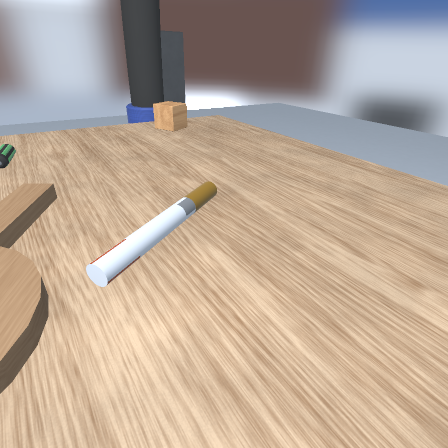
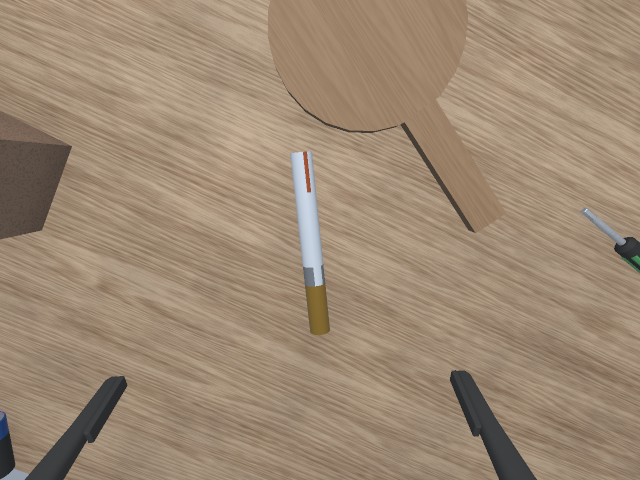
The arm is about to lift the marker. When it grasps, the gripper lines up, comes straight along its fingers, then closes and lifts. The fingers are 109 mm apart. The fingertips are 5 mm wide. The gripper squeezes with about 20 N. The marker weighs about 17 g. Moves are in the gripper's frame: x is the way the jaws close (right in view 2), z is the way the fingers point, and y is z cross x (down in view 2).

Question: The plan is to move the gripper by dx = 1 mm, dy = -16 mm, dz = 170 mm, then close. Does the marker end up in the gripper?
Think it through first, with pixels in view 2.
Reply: Open fingertips: (231, 183) and (378, 180)
Their height above the table: 8 mm
Way in: clear.
The fingers overlap it by 9 mm from their tips.
Width at the pads: 15 mm
Once gripped, the pads press on it about 5° from head-on.
Weight: about 17 g
Center of mass: (311, 246)
The pads can hold that.
Answer: Yes.

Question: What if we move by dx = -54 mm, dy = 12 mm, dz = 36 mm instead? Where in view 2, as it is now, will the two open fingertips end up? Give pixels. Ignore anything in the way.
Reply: (51, 338) and (297, 333)

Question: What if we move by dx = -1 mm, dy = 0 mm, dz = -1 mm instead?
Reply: (121, 382) and (446, 376)

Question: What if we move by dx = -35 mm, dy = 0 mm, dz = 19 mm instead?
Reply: (60, 342) and (342, 337)
